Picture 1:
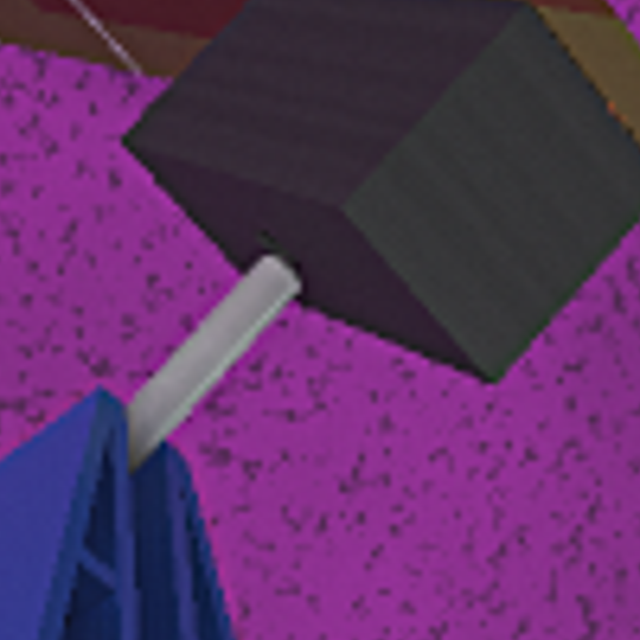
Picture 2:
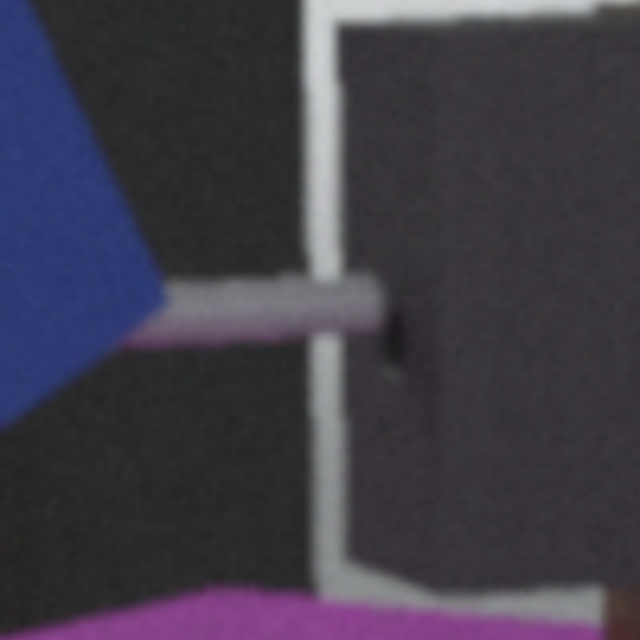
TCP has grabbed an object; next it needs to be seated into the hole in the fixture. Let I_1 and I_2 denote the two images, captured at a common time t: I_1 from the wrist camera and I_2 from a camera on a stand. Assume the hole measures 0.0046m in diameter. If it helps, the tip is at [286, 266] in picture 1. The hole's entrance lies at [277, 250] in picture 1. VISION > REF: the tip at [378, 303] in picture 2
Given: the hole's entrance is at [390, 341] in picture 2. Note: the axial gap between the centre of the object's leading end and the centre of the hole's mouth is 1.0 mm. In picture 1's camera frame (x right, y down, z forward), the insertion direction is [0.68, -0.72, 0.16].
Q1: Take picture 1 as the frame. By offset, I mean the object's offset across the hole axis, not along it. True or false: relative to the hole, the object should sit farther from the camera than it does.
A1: True

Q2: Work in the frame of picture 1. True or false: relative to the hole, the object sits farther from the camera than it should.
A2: False

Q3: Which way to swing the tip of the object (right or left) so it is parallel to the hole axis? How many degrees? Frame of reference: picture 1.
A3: 0.0 degrees

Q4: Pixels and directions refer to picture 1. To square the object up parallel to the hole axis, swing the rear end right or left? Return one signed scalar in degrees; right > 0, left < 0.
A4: 0.0

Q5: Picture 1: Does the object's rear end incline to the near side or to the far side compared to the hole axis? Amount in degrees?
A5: 0.0 degrees
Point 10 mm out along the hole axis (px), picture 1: [199, 335]
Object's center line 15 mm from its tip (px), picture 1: [167, 398]
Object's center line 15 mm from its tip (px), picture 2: [184, 314]
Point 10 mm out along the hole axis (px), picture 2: [262, 348]
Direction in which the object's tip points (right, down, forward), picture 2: [0.97, -0.05, 0.22]
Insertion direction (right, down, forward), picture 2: [0.97, -0.05, 0.22]
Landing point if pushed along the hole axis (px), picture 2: [391, 302]
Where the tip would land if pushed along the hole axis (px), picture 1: [295, 258]
